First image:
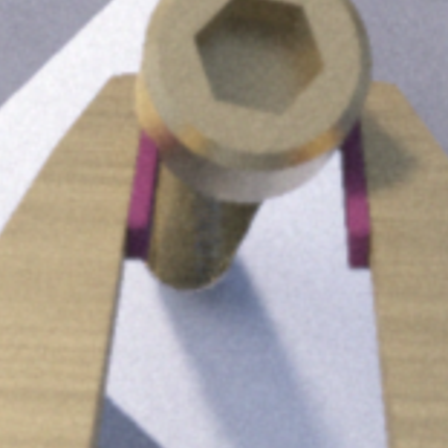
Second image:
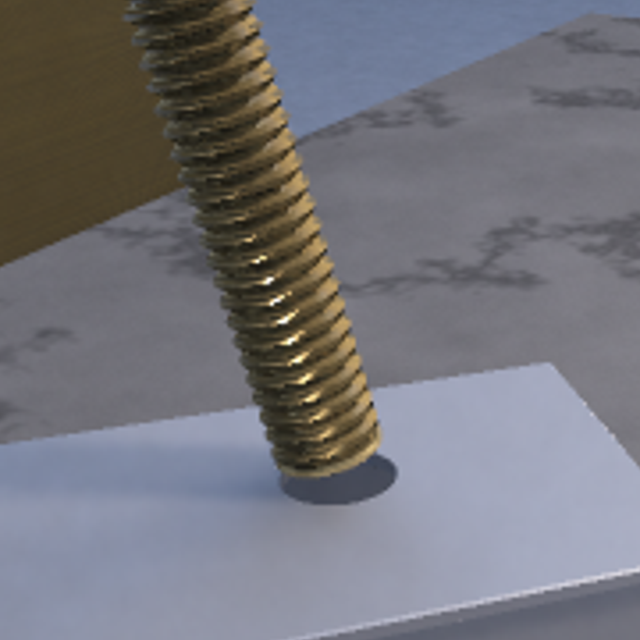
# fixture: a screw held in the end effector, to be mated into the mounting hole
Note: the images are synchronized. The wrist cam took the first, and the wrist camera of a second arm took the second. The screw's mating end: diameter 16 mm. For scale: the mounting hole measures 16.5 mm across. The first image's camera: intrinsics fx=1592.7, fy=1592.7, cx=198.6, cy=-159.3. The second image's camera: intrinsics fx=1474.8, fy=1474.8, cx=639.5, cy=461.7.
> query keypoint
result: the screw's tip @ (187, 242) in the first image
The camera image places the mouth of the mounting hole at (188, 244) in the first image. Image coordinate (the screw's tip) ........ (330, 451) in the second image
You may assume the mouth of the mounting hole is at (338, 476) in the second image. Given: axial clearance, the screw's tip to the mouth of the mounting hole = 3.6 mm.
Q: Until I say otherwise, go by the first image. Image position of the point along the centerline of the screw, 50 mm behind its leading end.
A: (214, 170)

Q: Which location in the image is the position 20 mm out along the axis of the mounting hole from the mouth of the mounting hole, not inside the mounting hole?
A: (185, 197)

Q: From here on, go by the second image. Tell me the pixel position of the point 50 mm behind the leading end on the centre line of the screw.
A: (221, 105)

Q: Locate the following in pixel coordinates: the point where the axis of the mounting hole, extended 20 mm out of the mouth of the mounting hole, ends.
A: (327, 347)

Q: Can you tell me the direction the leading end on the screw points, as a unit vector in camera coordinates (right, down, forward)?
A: [0.17, 0.86, 0.48]

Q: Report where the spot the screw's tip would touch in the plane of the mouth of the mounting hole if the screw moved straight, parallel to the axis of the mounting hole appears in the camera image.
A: (332, 474)

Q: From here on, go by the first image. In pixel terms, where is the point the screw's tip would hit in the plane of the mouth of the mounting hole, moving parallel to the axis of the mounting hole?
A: (187, 250)

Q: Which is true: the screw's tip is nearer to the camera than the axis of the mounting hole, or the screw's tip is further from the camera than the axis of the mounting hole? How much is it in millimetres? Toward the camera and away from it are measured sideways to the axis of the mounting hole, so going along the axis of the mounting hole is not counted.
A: nearer, 1 mm

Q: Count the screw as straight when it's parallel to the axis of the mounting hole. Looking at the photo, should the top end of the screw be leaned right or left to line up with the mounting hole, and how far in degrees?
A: Left, 5°

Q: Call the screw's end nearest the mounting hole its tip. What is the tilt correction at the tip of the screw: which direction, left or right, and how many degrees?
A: Right, 5°

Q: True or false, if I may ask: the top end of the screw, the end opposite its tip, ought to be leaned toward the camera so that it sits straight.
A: False

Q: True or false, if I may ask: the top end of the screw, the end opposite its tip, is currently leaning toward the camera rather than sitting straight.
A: True
